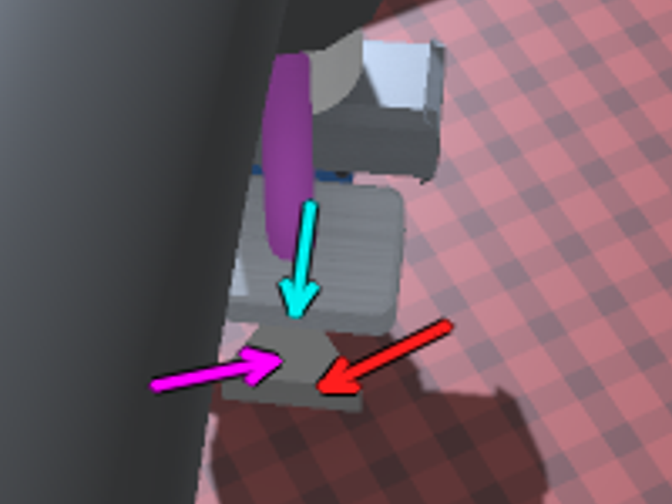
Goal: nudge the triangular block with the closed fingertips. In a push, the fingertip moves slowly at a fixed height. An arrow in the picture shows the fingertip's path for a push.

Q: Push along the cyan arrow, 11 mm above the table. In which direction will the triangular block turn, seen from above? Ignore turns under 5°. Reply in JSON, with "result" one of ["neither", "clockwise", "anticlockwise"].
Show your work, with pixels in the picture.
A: The push goes from (310, 205) to (295, 311).
In the picture, it goes mostly down.
The center of mass is at (291, 360).
The push's line passes through the center of mass.
Pushing down, through the center of mass, slides it with almost no turn.
Answer: {"result": "neither"}
